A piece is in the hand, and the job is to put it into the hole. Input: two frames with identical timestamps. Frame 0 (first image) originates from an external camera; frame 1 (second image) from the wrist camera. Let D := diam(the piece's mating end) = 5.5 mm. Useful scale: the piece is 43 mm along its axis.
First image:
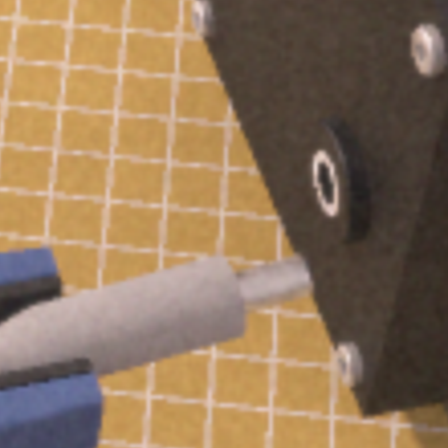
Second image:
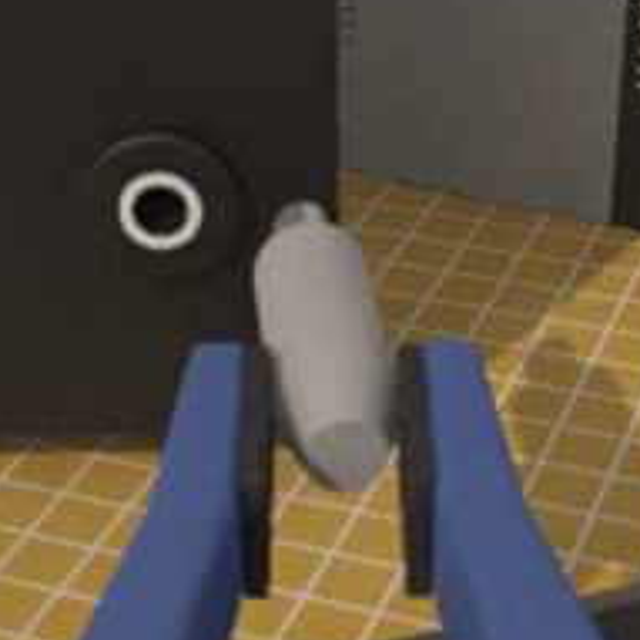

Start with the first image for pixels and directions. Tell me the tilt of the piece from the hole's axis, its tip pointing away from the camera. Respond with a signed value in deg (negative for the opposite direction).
+3
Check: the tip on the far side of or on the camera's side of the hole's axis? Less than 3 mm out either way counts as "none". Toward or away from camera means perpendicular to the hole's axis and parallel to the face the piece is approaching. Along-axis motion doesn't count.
camera's side
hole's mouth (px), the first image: x=326, y=183
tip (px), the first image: x=307, y=273
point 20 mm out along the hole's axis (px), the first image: x=181, y=210
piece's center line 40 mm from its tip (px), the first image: x=15, y=356
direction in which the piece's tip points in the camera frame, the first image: [0.95, -0.25, 0.17]
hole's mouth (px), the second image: x=160, y=211
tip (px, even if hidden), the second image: x=300, y=223
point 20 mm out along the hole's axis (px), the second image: x=145, y=302
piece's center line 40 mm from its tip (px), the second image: x=341, y=435
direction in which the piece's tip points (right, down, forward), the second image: [-0.08, -0.54, 0.84]
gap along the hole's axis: 8.2 mm
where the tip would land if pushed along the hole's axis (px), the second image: x=301, y=189
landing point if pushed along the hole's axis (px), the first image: x=368, y=262
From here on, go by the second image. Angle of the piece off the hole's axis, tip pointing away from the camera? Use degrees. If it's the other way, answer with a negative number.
+1
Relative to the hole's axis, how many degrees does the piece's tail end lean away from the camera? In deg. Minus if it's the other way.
-1
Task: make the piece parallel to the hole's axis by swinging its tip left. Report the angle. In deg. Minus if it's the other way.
-5
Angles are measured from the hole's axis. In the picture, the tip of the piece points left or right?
left
